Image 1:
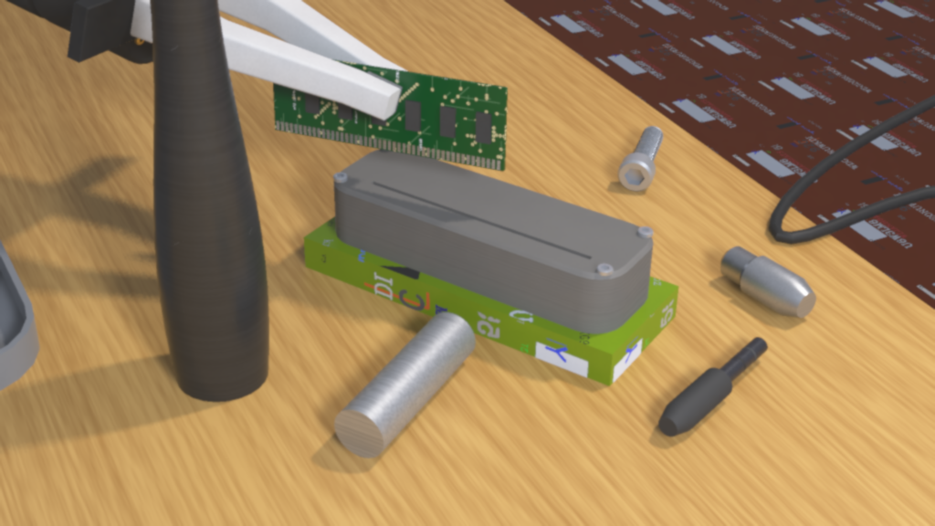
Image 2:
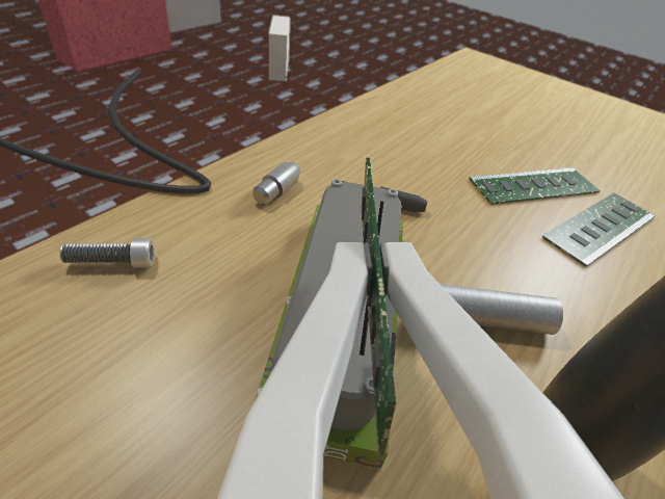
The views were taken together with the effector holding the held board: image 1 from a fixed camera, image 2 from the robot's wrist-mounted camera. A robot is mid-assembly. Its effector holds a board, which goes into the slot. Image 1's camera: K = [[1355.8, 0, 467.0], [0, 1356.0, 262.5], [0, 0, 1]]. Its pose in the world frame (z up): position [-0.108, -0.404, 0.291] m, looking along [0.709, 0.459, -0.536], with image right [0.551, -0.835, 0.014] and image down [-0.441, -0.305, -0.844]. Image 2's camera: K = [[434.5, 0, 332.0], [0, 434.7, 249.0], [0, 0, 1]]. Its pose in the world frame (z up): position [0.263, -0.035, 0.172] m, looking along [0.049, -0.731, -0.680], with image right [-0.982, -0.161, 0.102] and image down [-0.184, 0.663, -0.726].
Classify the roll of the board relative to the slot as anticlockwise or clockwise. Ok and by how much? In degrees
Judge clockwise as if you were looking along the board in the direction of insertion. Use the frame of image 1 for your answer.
anticlockwise, 9°
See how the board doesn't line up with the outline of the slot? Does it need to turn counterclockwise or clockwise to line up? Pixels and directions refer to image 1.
clockwise
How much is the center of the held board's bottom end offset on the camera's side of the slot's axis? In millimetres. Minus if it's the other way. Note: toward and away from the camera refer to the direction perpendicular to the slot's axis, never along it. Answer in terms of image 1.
-23
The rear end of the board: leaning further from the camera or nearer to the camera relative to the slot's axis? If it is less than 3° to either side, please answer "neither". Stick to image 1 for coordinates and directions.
further
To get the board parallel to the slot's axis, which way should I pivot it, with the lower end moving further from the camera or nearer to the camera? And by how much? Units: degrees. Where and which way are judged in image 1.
further, 6°
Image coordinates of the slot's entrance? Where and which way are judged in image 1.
[476, 218]
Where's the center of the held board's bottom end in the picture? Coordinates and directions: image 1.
[386, 149]
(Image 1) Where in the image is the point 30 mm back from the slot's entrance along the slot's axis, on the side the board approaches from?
[478, 145]
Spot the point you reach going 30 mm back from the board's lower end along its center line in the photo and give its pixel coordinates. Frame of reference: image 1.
[385, 72]
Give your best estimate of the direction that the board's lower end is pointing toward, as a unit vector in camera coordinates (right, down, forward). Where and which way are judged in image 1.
[-0.02, 0.90, 0.44]
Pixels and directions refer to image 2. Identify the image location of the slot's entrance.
[373, 264]
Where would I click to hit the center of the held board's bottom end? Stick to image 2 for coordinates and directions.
[370, 312]
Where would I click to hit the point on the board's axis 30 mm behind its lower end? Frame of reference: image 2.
[376, 251]
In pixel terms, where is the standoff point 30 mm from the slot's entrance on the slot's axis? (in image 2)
[386, 210]
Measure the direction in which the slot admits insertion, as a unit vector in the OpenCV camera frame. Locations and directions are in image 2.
[-0.10, 0.73, 0.68]
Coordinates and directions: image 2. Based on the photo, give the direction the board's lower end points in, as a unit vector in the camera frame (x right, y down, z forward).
[0.00, 0.70, 0.71]
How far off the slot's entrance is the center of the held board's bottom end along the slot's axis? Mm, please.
16 mm
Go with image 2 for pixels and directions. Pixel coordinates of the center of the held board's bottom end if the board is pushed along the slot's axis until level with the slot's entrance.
[363, 339]
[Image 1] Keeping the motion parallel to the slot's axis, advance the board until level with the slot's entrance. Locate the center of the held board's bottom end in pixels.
[387, 187]
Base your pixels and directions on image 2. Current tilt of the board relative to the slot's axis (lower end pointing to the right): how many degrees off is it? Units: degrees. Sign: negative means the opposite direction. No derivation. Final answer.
5
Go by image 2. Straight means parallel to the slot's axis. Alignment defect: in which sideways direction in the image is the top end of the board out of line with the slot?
Left
